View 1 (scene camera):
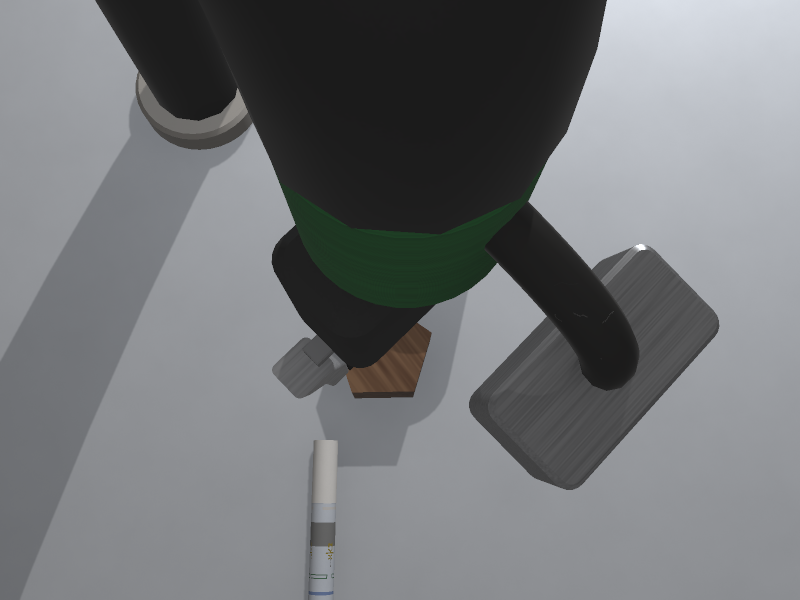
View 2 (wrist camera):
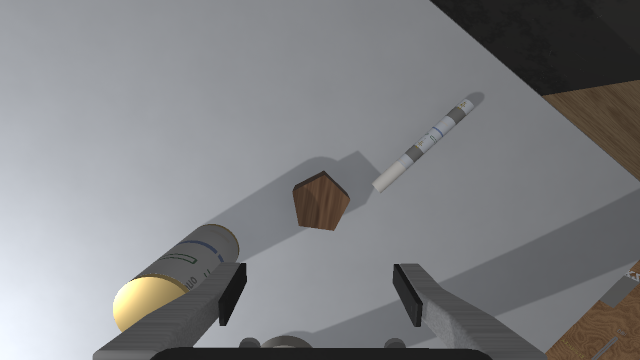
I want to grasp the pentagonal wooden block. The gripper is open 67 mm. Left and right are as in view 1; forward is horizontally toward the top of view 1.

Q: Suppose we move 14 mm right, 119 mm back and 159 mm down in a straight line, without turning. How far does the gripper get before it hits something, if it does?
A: All the way
